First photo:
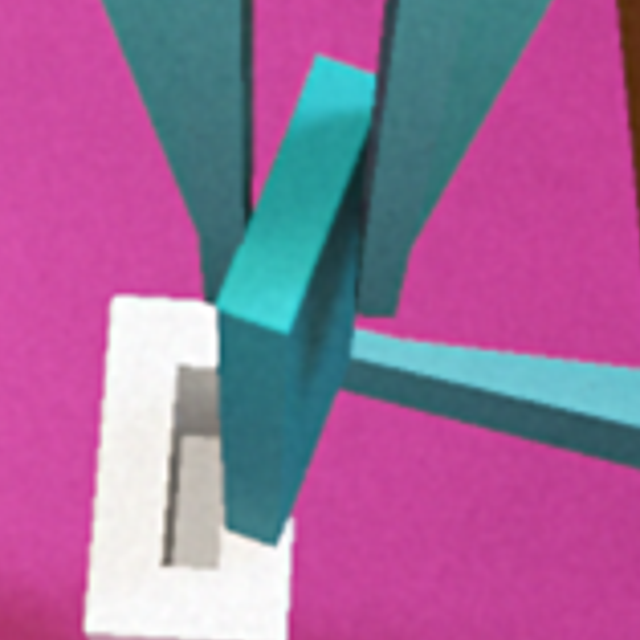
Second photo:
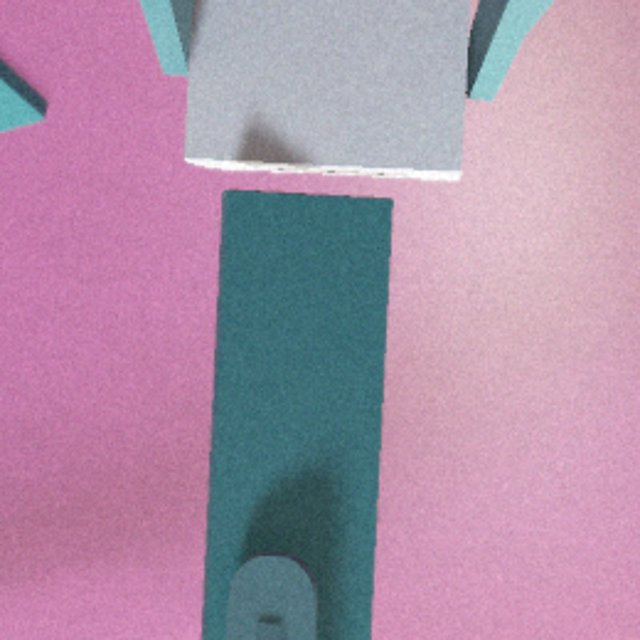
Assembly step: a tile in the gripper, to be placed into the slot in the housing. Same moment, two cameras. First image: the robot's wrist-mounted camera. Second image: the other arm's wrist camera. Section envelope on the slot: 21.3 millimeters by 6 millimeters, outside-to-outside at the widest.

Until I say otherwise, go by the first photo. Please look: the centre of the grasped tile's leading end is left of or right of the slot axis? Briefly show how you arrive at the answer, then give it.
Leading end at (288, 445), slot at (197, 465)
Gap along the axis ≈ 3.2 mm
Pushed straight in, it lands at (287, 455)
Its miss has a component of 90.4 px right
Scale that way ≈ 10.04 px/mm
Offset = 90.4 / 10.04 = 9.0 mm
=> Right
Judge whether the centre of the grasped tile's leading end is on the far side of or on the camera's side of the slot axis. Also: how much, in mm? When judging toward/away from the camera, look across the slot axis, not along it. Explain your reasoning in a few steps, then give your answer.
The first photo: leading end at (288, 445), slot at (197, 465)
The second photo: leading end at (308, 193), slot at (329, 171)
Let g be the gap along the axis, d the offset away from the first photo's camera, and s the offset to the right in the first photo
s ≈ 9.0 mm
In the first photo it looks 1.3 mm out along the axis: 0.28 g + 0.96 d - 0.07 s = 1.3
In the second photo it looks 2.9 mm out along the axis: 1.0 g + 0.01 d - 0.03 s = 2.9
Solving: g = 3.2 mm, d = 1.1 mm
=> Far side, 1.1 mm
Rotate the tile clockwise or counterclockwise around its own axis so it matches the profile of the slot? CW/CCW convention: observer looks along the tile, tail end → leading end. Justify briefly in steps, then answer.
Across its leading end, its midline runs from (261, 436) to (314, 455)
Matched to the slot, that would run from (260, 444) to (316, 447)
So it's rolled about 17° clockwise
=> Counterclockwise
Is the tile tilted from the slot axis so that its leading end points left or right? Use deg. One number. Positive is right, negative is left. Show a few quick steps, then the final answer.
Leading end at (288, 445)
50 mm back along its center line: (298, 254)
If it were straight, that would be at (298, 254)
The difference has a component of 0.0 px right
At about 13.11 px/mm, that's 0.0 / 13.11 = 0.0 mm
Its tail end leans asin(0.0 / 50) = 0° that way
=> 0
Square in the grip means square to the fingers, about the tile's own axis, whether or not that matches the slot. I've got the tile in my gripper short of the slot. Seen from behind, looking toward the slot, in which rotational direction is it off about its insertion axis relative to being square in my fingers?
Clockwise
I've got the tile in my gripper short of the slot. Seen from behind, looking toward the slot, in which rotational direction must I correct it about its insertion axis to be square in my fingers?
Counter-clockwise
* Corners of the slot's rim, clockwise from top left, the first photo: (175, 362), (234, 366), (220, 571), (159, 567)
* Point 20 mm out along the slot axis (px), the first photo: (192, 403)
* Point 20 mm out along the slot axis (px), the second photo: (321, 322)
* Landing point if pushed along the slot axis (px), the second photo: (309, 168)
